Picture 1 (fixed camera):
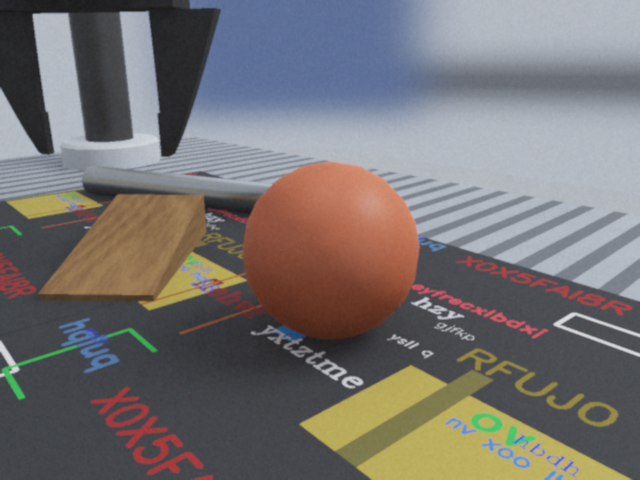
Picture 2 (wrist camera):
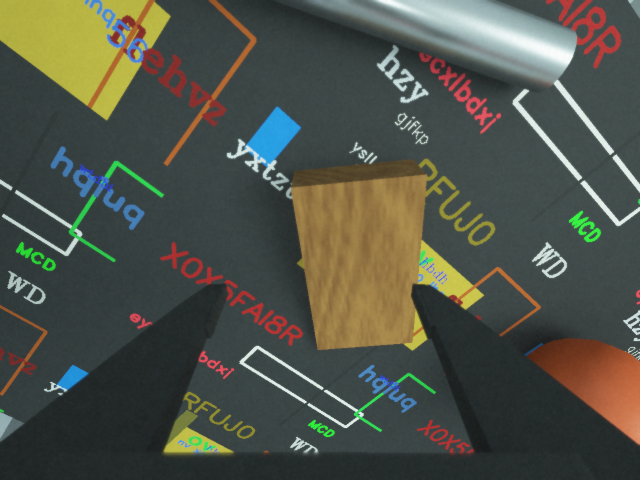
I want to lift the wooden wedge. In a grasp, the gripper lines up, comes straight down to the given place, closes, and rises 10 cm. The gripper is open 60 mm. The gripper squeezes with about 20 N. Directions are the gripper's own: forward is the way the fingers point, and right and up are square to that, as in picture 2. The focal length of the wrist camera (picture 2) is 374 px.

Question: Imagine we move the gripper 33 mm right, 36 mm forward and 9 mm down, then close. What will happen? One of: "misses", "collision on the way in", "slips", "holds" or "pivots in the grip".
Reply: collision on the way in

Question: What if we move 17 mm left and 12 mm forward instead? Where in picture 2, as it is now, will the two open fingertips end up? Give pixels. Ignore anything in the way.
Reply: (187, 270) and (357, 270)

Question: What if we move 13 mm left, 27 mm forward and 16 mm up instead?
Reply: (205, 211) and (366, 211)

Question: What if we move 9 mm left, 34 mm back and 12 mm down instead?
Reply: (167, 401) and (398, 401)

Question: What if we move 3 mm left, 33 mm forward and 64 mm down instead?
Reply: (250, 363) and (374, 363)

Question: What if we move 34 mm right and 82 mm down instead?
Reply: (327, 452) and (470, 452)

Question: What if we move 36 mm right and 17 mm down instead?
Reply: (335, 331) and (508, 332)
